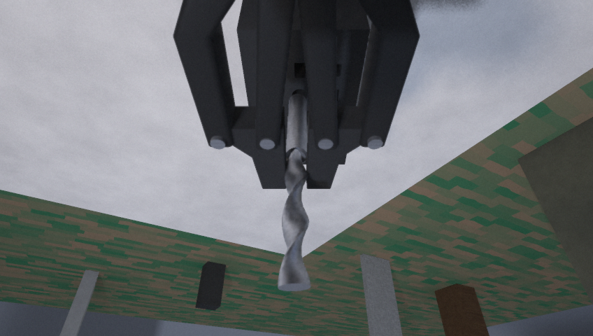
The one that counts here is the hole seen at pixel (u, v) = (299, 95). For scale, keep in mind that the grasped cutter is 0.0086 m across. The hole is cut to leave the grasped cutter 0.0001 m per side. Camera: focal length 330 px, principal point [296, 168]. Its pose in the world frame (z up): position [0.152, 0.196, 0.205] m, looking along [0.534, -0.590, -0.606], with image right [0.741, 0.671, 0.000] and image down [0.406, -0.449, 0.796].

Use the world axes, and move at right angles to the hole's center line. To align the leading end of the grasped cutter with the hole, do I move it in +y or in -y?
-y
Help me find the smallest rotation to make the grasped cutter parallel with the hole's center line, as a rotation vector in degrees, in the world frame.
[9, 9, 0]
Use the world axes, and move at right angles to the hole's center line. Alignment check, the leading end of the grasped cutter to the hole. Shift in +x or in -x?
+x
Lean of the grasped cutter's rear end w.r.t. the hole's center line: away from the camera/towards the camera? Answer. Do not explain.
towards
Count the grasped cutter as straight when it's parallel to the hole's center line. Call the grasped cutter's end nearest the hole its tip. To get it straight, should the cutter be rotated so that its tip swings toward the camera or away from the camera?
Toward the camera
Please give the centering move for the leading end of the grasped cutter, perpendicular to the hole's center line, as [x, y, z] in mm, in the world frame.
[11.9, -11.3, 0.0]
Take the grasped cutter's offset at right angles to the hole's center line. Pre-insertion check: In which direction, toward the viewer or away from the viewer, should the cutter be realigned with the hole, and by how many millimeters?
Away from the viewer, 16.4 mm
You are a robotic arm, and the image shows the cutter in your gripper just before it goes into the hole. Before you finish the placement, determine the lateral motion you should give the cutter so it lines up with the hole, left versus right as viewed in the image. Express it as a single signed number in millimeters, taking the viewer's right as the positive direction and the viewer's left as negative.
+1.1 mm
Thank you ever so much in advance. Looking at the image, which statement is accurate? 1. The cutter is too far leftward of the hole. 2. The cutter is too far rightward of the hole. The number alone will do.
1
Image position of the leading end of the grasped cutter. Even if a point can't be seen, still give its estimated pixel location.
[297, 101]
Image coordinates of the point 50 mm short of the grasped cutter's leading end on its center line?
[296, 168]
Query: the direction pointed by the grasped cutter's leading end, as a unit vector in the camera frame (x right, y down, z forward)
[0.01, -0.65, 0.76]
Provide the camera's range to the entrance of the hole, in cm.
19.1 cm
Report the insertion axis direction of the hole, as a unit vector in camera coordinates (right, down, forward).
[0.00, -0.80, 0.61]
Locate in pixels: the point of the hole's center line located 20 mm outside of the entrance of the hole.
[300, 120]
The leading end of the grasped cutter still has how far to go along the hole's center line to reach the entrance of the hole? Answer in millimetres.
23.5 mm
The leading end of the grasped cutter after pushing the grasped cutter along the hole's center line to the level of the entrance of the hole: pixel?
[297, 71]
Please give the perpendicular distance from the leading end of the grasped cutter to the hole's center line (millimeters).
16.4 mm
